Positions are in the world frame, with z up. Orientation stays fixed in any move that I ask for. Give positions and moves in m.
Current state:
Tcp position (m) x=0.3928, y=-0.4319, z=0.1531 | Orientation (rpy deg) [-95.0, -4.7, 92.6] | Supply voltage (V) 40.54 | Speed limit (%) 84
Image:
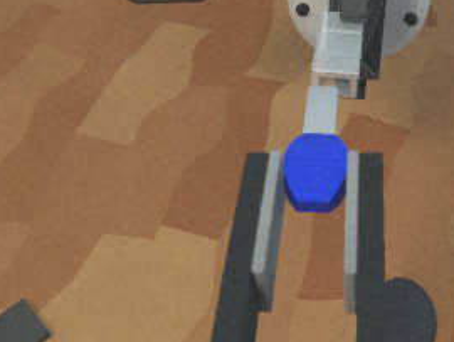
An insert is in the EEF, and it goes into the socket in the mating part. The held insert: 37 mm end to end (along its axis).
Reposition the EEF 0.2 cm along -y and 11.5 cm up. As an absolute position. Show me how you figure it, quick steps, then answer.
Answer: Now at x=0.3928, y=-0.4319, z=0.1531
Move by x=0.0000, y=-0.0020, z=0.1150
x: 0.3928 + 0.0000 = 0.3928
y: -0.4319 - 0.0020 = -0.4339
z: 0.1531 + 0.1150 = 0.2681
Answer: x=0.3928, y=-0.4339, z=0.2681

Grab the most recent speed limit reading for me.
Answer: 84%
